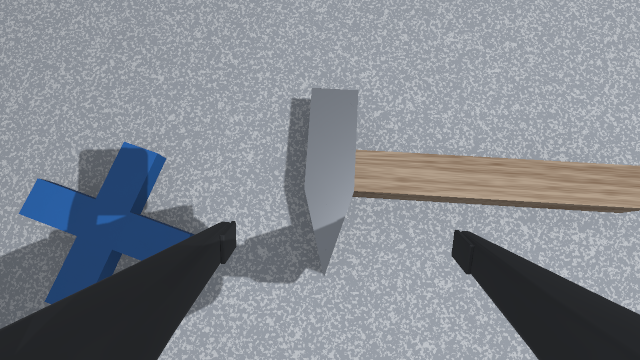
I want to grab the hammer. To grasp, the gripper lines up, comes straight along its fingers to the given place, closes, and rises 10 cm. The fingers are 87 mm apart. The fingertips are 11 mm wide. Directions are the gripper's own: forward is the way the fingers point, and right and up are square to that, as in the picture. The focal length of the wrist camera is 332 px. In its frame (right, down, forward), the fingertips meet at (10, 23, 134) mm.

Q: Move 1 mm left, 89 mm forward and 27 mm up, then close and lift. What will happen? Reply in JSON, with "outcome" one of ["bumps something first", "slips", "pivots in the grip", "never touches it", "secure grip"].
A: {"outcome": "secure grip"}

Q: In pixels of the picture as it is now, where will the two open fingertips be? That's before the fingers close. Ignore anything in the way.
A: (270, 142) and (405, 146)

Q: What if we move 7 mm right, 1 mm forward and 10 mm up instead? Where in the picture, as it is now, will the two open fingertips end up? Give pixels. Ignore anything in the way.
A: (254, 209) and (472, 217)

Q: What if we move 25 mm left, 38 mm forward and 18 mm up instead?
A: (207, 170) and (379, 176)

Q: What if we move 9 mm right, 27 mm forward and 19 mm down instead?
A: (269, 250) and (445, 258)

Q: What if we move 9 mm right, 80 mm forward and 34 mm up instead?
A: (284, 133) and (426, 138)

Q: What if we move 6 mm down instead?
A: (236, 247) and (450, 256)

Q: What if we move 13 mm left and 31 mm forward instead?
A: (227, 209) and (403, 215)

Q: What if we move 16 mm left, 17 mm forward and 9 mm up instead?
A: (211, 199) and (404, 206)
